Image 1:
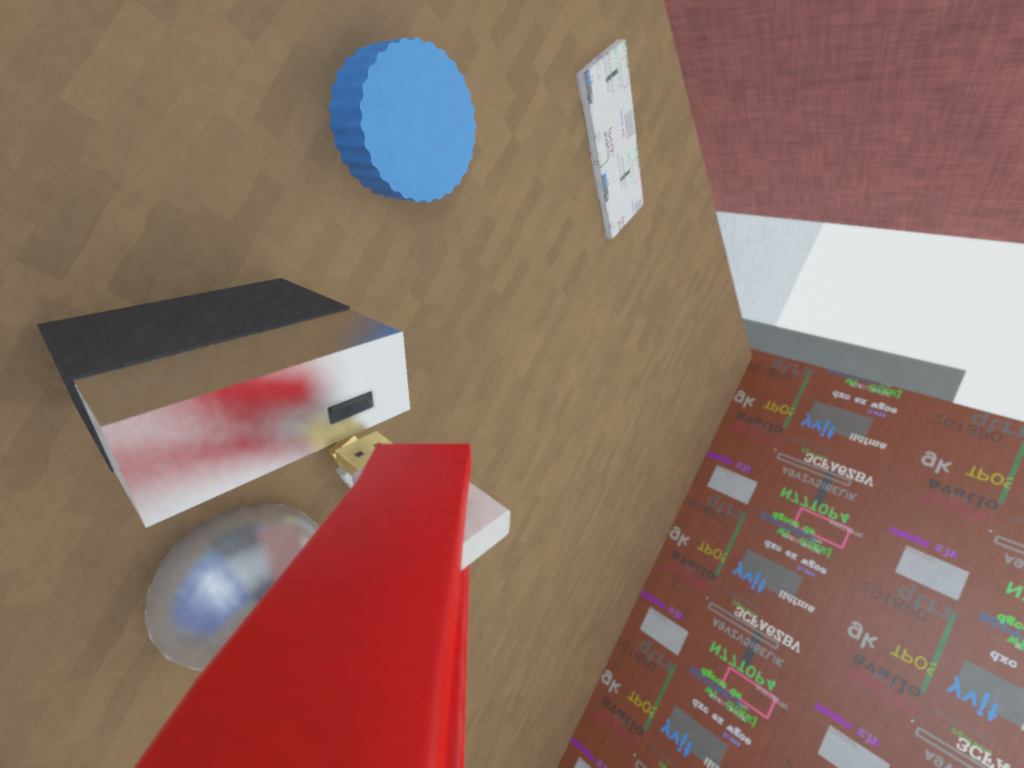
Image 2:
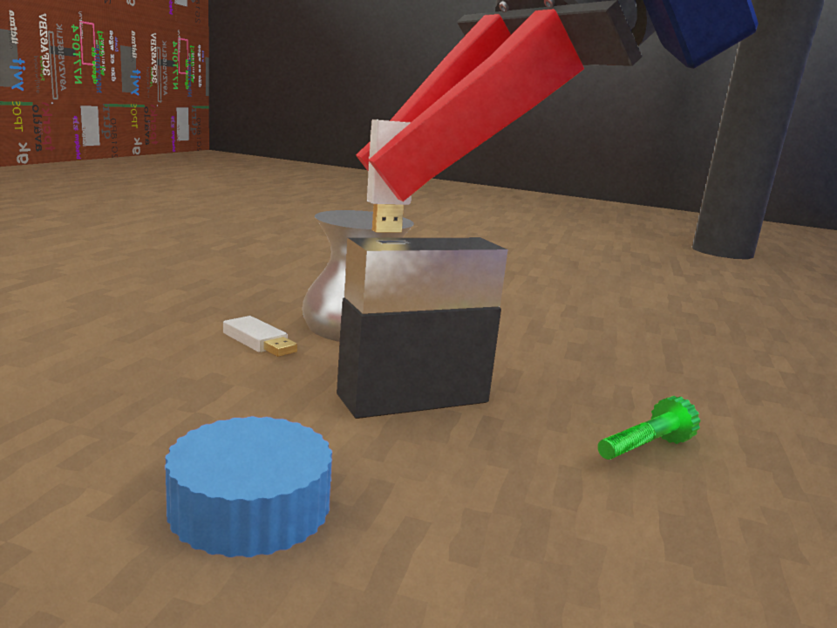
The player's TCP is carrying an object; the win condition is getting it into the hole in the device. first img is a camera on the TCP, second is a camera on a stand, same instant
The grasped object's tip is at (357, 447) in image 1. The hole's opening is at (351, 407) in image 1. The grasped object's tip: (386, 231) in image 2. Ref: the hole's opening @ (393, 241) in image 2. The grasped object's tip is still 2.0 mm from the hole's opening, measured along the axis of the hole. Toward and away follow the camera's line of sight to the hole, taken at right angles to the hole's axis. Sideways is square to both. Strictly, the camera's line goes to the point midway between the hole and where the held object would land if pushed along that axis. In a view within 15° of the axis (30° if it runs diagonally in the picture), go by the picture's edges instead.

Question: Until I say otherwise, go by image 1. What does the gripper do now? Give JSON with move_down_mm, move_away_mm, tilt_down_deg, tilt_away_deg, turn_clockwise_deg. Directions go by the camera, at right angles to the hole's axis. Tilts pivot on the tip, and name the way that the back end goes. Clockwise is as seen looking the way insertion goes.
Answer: {"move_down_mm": -7.2, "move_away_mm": -7.5, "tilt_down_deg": -1, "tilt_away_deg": -1, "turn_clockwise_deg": 0}
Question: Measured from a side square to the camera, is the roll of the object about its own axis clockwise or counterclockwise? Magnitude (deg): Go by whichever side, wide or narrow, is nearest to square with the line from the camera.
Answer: 33 degrees clockwise
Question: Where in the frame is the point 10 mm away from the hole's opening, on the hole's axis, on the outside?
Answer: (374, 422)
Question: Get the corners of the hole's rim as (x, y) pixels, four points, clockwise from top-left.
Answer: (326, 407), (372, 390), (374, 406), (330, 425)
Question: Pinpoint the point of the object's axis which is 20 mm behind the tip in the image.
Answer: (404, 484)
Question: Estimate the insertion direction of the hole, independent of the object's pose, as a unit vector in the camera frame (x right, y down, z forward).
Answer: [-0.73, -0.32, 0.60]
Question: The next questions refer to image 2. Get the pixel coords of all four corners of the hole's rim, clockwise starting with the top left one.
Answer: (376, 240), (404, 240), (409, 243), (381, 243)
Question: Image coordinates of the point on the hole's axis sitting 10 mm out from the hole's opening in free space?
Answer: (395, 217)
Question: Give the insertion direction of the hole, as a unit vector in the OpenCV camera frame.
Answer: [-0.09, 0.95, 0.31]
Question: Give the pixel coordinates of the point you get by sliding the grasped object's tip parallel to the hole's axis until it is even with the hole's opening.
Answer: (386, 236)
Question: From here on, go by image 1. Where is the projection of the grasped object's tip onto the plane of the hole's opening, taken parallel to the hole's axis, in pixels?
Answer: (352, 443)
